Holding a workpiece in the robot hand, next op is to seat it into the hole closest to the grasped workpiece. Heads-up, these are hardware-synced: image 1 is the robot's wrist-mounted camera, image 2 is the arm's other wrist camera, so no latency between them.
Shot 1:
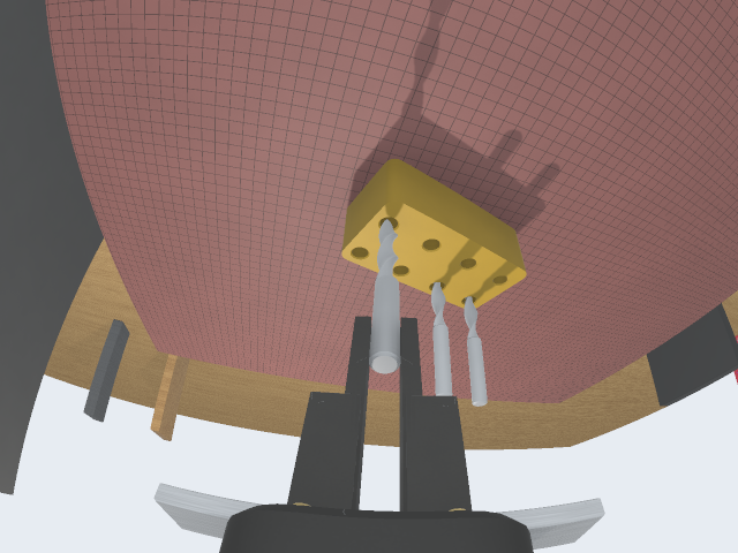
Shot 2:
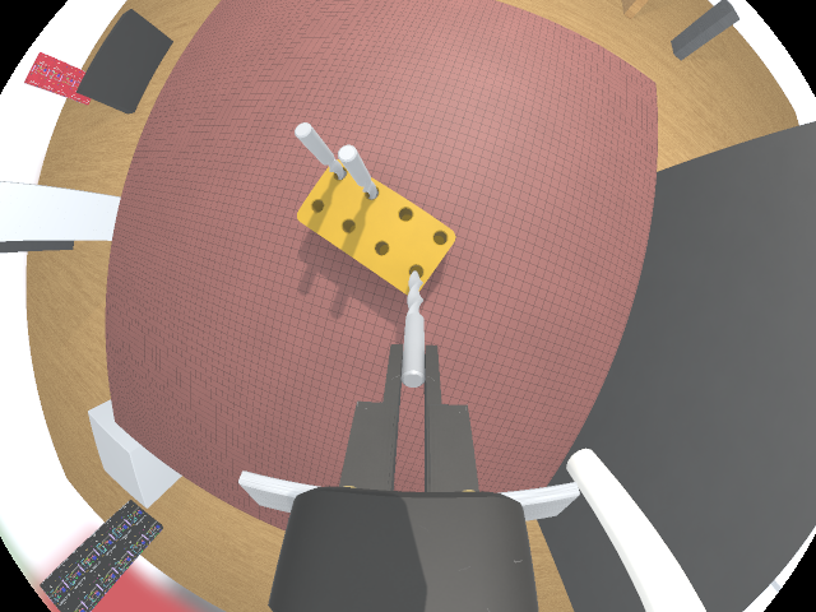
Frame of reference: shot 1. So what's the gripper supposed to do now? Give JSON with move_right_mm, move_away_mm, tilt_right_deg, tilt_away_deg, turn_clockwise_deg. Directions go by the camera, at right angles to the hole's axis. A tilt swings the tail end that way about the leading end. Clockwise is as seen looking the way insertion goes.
{"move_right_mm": 0.0, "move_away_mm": 4.1, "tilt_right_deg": 0, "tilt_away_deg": 23, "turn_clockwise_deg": 0}
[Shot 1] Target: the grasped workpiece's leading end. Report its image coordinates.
[388, 227]
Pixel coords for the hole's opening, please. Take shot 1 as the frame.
[388, 224]
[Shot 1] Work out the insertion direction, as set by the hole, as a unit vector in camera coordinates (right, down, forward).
[0.03, -0.81, 0.59]
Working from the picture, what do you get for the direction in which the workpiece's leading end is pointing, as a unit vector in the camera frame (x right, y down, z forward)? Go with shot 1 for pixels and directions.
[0.04, -0.52, 0.85]
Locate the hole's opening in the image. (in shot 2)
[416, 272]
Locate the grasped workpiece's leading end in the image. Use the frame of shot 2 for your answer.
[416, 276]
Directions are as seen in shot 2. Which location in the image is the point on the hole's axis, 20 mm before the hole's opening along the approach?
[415, 272]
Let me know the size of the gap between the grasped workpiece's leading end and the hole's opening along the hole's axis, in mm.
6.9 mm
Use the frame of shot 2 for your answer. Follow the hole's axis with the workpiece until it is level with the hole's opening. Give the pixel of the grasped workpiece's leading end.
[416, 276]
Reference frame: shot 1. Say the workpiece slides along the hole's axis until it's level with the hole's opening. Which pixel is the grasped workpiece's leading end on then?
[388, 220]
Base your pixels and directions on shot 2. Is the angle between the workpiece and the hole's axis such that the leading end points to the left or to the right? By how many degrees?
0°
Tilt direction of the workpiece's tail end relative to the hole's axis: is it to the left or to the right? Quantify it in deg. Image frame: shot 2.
0°
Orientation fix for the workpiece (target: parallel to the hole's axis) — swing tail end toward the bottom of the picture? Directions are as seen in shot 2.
no
